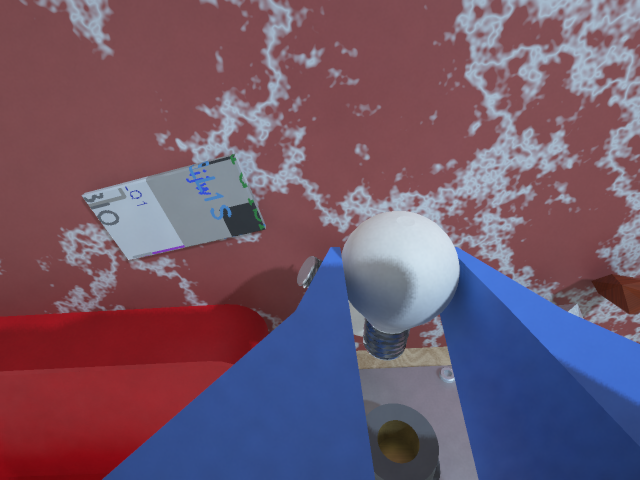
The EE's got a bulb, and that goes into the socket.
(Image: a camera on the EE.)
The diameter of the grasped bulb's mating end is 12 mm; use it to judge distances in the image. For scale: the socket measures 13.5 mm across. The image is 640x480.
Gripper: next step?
Swing the bulb's rear end 4 degrees left, pivoting on its leading end. Shift the bulb 0.67 cm right and 0.51 cm closer to the camera. Then guide it straight in.
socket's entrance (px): (398, 440)
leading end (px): (383, 342)
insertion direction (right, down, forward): [0.07, 0.82, 0.56]
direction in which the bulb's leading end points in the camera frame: [0.00, 0.80, 0.60]
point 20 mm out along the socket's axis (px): (402, 407)
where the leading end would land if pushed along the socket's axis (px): (379, 420)
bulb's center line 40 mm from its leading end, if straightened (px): (391, 217)
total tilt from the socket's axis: 5 degrees
